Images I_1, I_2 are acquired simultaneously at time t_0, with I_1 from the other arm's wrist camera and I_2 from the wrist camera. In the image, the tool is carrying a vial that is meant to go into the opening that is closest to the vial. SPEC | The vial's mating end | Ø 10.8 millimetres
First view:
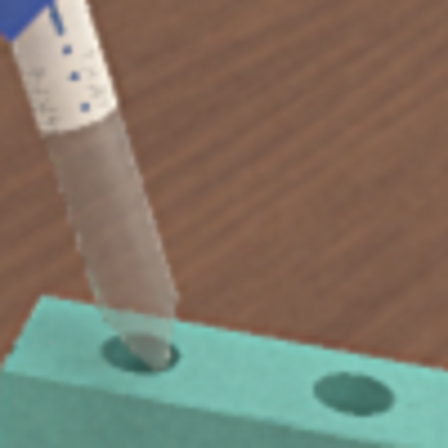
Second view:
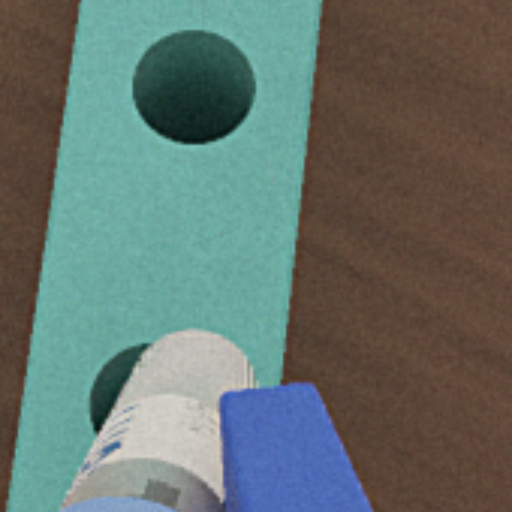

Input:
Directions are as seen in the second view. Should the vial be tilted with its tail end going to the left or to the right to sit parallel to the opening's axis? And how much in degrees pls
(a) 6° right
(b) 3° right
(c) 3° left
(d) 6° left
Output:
a
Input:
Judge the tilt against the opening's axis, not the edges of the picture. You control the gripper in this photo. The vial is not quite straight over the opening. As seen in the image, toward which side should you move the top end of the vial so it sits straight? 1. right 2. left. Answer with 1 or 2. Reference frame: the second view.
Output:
1
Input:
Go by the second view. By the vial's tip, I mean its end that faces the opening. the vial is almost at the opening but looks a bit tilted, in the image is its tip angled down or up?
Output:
its tip is angled up.
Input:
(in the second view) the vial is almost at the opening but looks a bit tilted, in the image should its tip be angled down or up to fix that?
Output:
its tip should be angled down.
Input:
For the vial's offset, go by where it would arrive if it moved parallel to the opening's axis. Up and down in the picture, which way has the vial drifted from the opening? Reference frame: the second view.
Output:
Up
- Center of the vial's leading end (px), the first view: (159, 366)
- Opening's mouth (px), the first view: (140, 353)
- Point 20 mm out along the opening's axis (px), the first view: (154, 228)
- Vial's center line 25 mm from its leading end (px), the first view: (107, 205)
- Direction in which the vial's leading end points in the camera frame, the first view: [0.32, 0.87, 0.38]
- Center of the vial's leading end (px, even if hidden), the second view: (200, 372)
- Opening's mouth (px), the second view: (153, 405)
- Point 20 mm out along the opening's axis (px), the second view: (155, 356)
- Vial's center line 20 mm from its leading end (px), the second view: (185, 417)
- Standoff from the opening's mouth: 0.6 mm
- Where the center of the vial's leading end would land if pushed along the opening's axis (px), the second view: (200, 373)
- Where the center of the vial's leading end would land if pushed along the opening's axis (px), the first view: (158, 370)
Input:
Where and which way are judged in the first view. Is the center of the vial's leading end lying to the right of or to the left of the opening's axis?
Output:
Right
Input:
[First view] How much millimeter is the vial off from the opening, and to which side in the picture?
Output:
2.8 mm to the right
